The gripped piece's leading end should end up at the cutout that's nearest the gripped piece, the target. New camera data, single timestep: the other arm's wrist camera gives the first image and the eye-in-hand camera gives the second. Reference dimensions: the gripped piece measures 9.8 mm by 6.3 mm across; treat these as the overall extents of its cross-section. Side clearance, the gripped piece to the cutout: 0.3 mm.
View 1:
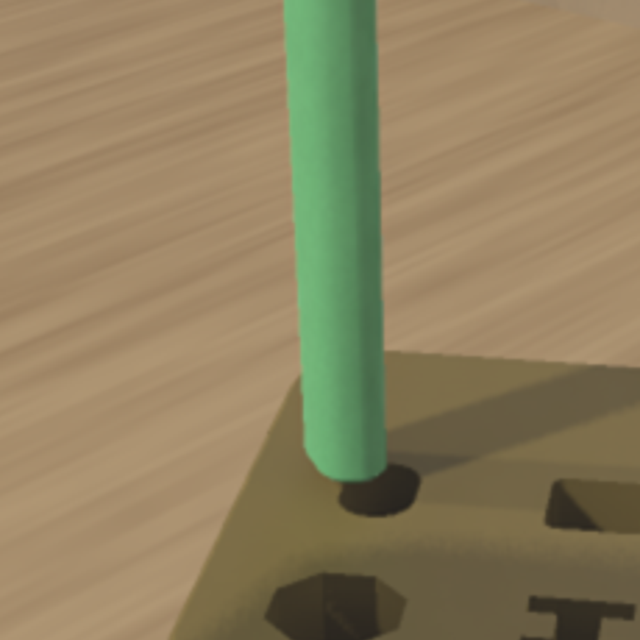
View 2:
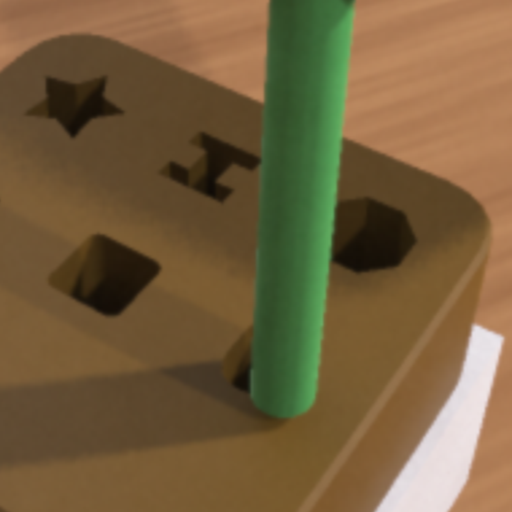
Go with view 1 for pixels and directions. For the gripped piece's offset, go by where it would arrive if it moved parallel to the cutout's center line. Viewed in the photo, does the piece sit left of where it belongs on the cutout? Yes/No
Yes

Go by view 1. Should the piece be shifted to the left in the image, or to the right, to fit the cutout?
It should be shifted to the right.

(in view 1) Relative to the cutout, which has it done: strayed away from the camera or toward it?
away

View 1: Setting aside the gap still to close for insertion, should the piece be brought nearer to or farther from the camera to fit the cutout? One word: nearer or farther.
nearer

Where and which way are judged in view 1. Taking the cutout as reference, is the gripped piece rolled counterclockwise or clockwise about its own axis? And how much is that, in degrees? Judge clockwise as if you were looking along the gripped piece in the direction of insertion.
Counterclockwise, 30°

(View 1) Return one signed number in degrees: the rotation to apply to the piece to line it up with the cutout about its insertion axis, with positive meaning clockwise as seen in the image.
30

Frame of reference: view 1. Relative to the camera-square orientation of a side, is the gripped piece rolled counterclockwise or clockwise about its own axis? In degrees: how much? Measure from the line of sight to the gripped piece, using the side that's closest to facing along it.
Counterclockwise, 18°
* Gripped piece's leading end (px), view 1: [346, 462]
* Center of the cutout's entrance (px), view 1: [380, 489]
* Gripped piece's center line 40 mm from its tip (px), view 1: [330, 13]
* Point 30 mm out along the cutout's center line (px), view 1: [372, 164]
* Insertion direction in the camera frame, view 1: [-0.01, 0.80, 0.60]
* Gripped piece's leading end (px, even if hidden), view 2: [283, 382]
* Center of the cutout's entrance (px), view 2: [265, 355]
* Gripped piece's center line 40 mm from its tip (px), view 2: [306, 62]
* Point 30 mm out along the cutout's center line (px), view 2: [278, 132]
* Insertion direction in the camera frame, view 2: [-0.07, 0.82, 0.57]
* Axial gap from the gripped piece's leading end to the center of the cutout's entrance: 1 mm
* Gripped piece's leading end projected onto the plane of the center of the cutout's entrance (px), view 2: [282, 388]
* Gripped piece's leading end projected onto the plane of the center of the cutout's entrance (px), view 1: [346, 472]

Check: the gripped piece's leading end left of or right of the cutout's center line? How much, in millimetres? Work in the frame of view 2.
Right, 2 mm

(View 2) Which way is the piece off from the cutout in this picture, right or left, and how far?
Right, 2 mm
